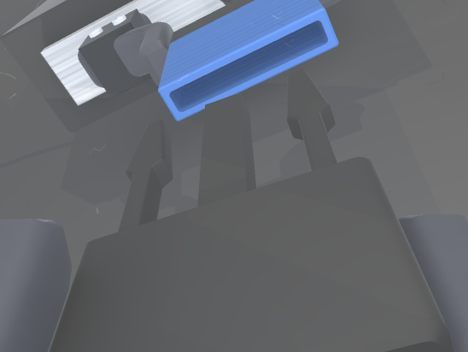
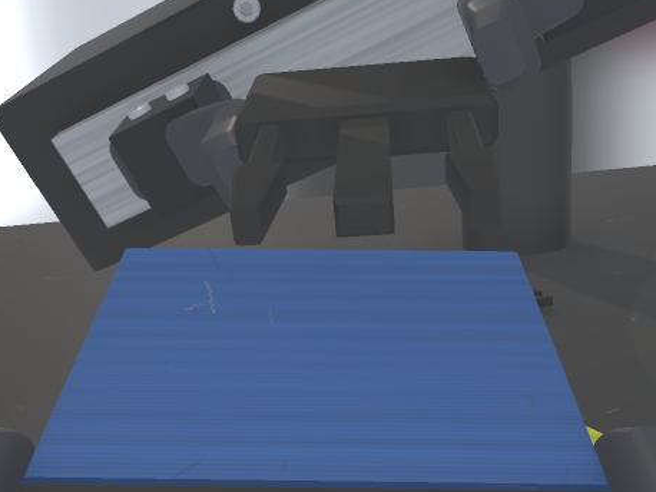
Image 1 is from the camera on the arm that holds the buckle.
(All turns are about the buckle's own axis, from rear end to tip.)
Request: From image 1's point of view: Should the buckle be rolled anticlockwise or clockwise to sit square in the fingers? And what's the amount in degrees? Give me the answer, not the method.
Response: clockwise, 21 degrees
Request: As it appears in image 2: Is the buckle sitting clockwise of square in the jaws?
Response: yes
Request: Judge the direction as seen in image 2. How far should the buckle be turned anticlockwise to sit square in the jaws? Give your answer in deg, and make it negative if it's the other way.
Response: 21
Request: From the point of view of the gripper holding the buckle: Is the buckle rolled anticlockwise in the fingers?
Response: yes
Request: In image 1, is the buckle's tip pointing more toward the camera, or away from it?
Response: away
